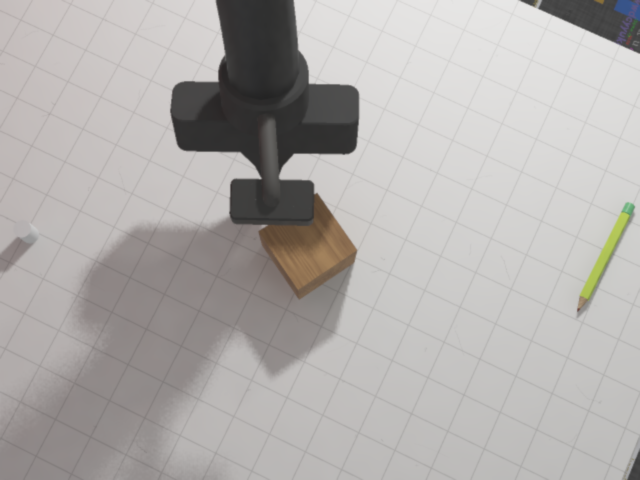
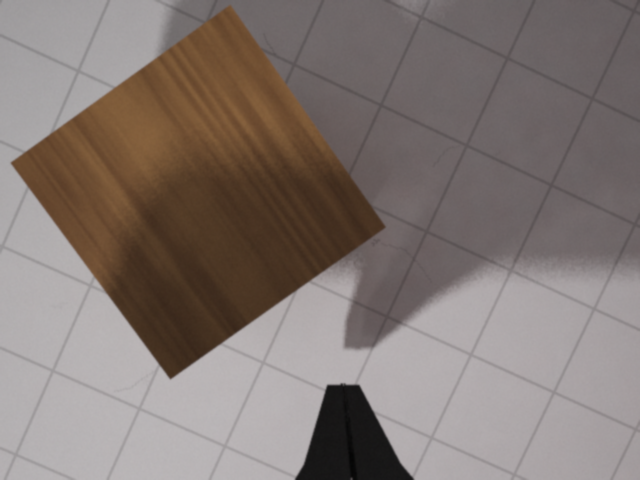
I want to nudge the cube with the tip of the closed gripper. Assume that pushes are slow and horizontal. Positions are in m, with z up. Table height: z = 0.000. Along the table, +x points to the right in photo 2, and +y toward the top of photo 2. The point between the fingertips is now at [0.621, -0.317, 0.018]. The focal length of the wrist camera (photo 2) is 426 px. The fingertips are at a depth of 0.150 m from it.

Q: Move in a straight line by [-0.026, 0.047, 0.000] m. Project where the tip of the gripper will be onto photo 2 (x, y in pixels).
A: [269, 259]

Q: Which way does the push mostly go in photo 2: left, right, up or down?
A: up

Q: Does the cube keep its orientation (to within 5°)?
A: Yes.
